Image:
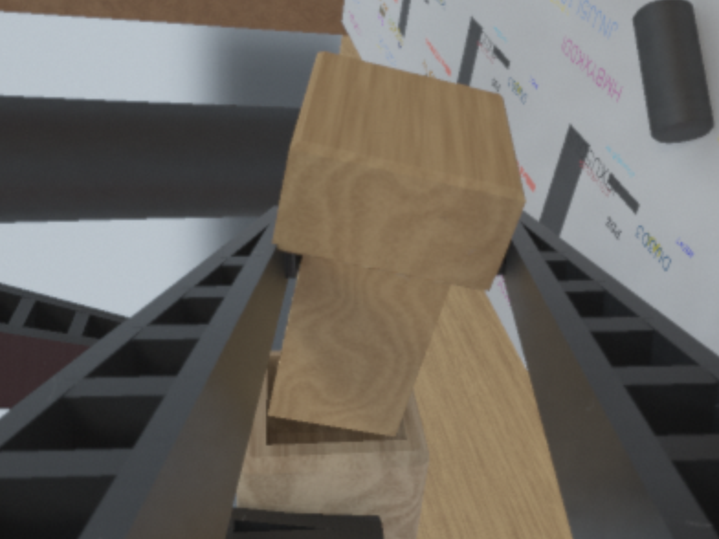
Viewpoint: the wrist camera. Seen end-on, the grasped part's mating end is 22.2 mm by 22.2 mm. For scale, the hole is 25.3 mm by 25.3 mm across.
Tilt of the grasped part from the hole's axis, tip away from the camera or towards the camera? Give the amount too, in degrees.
away, 8°
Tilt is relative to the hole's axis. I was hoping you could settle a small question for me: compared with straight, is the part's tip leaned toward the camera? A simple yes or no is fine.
No
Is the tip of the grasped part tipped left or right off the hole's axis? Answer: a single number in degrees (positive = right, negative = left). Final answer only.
-8
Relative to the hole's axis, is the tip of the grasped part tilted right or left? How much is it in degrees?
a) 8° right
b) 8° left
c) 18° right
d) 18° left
b
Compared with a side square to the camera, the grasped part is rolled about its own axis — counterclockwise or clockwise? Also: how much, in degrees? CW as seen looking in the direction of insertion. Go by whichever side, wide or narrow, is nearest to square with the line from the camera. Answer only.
counterclockwise, 7°
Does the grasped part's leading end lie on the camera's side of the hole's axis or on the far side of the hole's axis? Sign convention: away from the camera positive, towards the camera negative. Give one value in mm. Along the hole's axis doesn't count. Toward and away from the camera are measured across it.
-4.5
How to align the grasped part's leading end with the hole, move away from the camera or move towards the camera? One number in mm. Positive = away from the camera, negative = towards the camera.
4.5
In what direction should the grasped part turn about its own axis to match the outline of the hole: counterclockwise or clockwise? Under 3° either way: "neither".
counterclockwise
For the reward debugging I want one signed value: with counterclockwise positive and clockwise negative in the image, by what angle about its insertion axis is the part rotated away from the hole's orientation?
-8°
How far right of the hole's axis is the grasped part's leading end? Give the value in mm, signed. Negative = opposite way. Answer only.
0.5
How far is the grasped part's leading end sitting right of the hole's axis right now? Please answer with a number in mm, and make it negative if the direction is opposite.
0.5
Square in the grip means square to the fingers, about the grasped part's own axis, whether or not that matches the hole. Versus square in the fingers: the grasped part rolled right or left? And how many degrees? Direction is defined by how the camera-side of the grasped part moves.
left, 2°
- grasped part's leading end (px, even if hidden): (336, 381)
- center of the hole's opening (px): (333, 395)
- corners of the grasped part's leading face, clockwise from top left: (290, 333), (391, 352), (388, 434), (273, 415)
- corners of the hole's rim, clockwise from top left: (267, 355), (388, 353), (407, 439), (265, 445)
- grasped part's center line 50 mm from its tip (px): (402, 153)
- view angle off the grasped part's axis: 43°
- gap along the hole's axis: 7.1 mm
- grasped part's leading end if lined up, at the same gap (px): (335, 365)
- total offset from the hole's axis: 4.6 mm
